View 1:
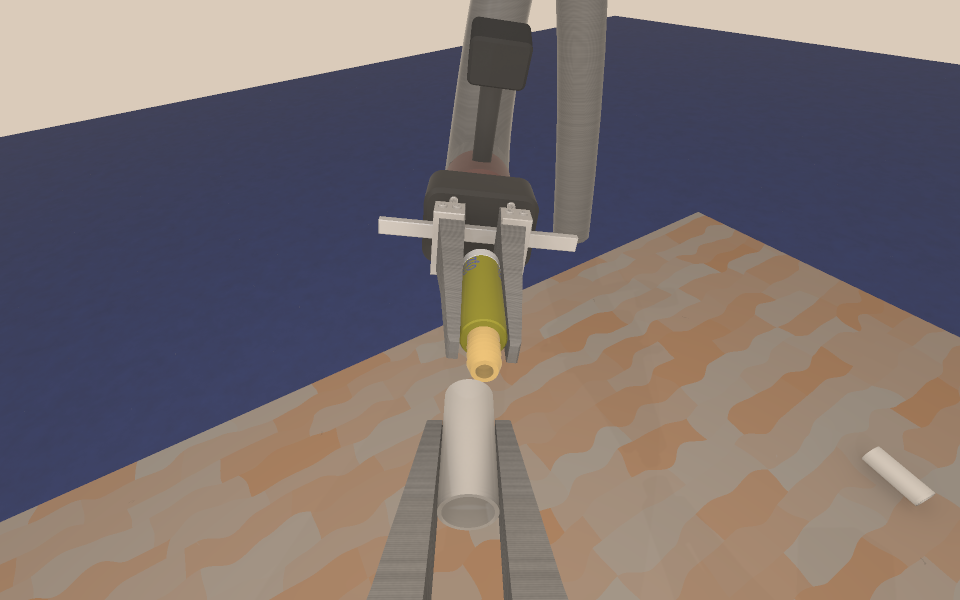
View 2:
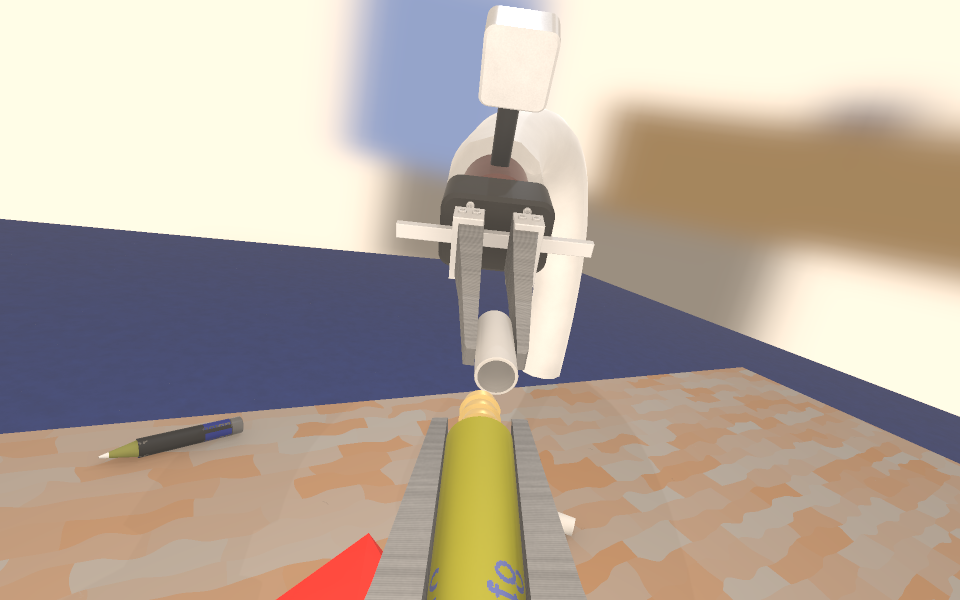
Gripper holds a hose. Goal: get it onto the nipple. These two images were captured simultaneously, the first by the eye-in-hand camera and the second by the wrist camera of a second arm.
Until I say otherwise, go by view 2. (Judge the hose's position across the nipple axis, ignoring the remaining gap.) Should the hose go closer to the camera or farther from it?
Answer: Farther
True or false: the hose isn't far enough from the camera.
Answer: True
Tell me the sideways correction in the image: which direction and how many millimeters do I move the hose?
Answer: Left, 5.8 mm
